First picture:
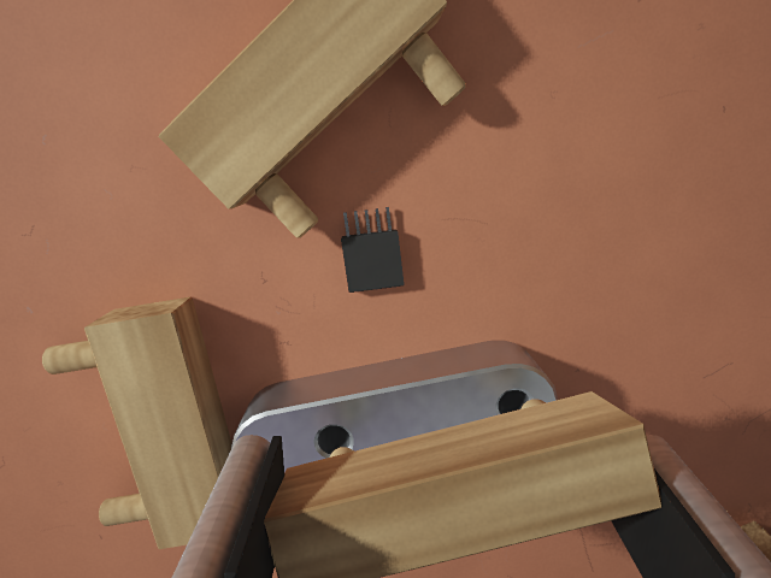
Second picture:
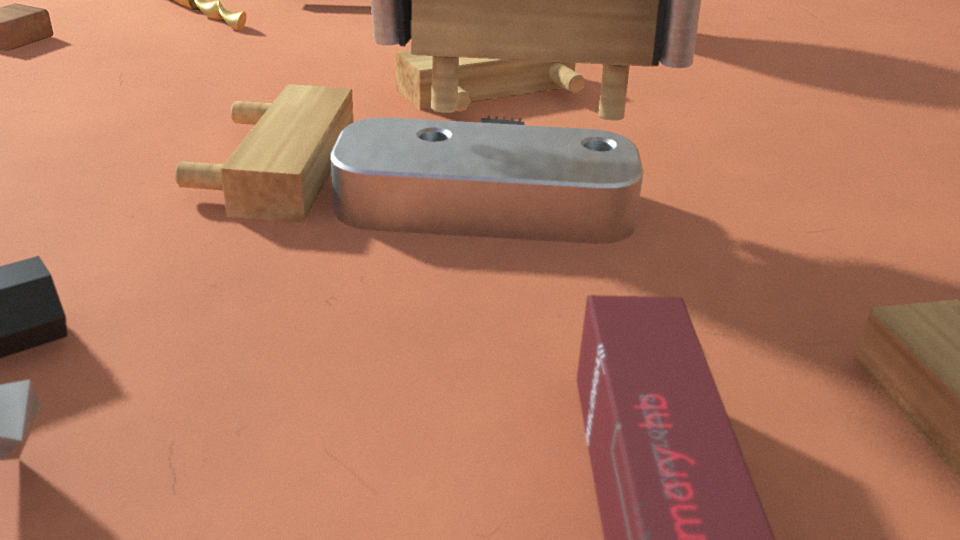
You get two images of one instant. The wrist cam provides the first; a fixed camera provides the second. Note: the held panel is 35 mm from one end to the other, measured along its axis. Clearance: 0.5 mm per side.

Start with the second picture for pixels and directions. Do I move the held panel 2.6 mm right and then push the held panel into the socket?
No. That move goes the wrong way. Swing the held panel's tail end 12 deg towards the camera, pivoting on its leading end. Twist it 3 deg clockwise, as seen from its tail end. Shift the held panel 2.6 mm left. Then slide it straight in.
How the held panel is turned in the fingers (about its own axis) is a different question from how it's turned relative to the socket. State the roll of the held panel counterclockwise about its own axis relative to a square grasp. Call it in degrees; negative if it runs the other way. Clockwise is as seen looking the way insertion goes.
14
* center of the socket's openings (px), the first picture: (424, 424)
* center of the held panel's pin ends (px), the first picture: (439, 437)
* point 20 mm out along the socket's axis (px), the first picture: (435, 476)
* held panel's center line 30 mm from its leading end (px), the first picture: (458, 500)
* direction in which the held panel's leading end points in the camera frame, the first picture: [0.00, -0.05, 1.00]
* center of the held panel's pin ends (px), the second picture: (527, 114)
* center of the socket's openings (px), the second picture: (516, 139)
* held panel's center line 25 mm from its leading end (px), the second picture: (534, 14)
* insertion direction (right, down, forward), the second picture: [-0.04, 0.85, 0.53]
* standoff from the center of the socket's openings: 7.0 mm
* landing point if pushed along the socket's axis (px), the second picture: (525, 139)
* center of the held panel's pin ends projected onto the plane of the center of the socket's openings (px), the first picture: (434, 421)
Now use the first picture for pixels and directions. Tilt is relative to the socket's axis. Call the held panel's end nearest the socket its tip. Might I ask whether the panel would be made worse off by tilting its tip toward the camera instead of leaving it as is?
No
